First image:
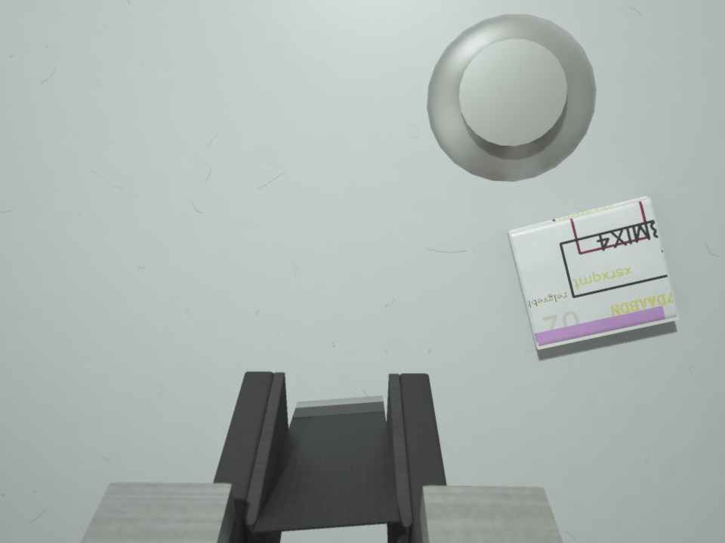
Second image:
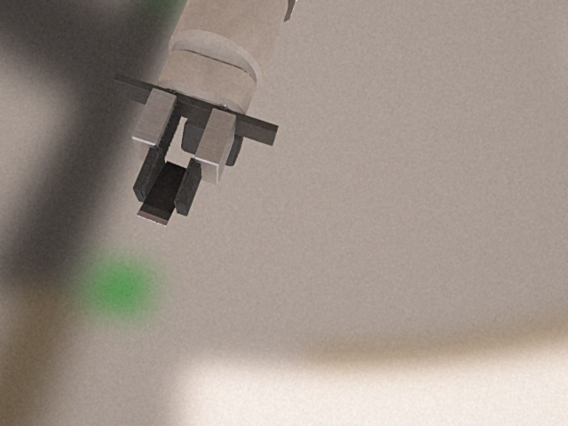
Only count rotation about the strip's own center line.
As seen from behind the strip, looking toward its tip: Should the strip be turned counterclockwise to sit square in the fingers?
No
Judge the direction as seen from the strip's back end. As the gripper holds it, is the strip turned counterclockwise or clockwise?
Counterclockwise
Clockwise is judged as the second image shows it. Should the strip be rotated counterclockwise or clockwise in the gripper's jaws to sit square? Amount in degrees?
Counterclockwise, 5 deg
